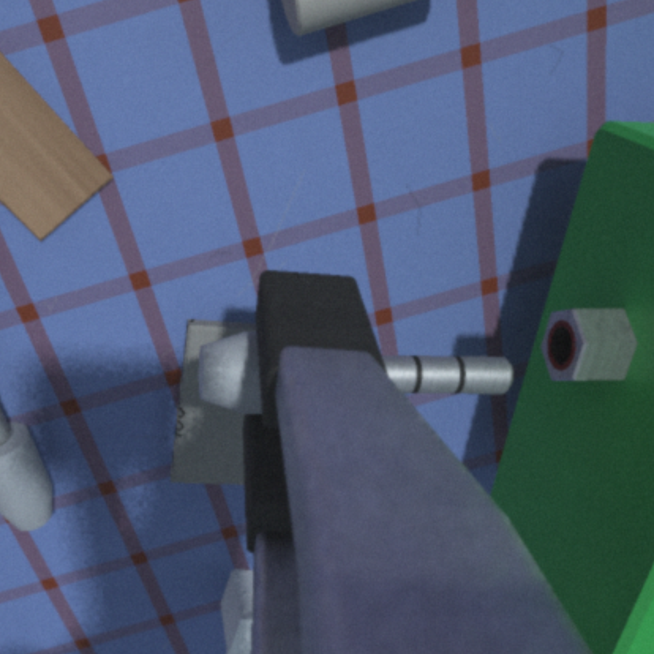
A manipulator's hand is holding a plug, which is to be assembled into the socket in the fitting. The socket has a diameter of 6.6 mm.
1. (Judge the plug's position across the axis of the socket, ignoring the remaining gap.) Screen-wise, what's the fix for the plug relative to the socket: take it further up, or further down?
Take it further up on the screen.

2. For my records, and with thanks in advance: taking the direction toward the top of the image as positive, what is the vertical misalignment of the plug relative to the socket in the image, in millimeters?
-5.0 mm

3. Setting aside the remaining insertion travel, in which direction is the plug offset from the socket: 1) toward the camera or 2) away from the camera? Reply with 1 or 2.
2

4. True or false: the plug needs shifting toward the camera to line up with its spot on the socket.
True
